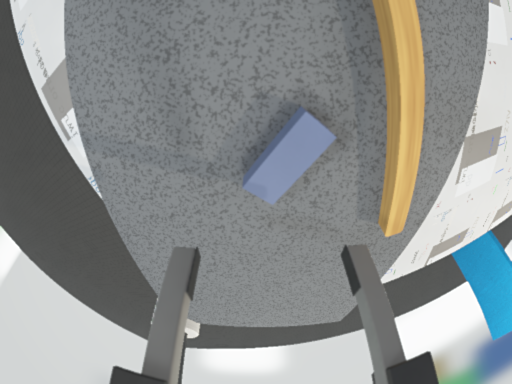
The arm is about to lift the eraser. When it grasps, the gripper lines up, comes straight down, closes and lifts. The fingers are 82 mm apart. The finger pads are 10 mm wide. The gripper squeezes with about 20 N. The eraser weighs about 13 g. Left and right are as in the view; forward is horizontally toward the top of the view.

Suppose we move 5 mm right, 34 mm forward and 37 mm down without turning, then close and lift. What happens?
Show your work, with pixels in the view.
Open fingertips: [210, 165] and [345, 166]
Their height above the table: 7 mm
Way in: clear.
The fingers overlap it by 5 mm from their tips.
Width at the pads: 33 mm
Once gripped, the pads press on it about 10° from head-on.
Weight: about 13 g
Center of mass: [286, 158], 5 mm horizontally from the middle of where it's gripped
The pads can hold that.
Answer: It's held firmly, and lifts cleanly.
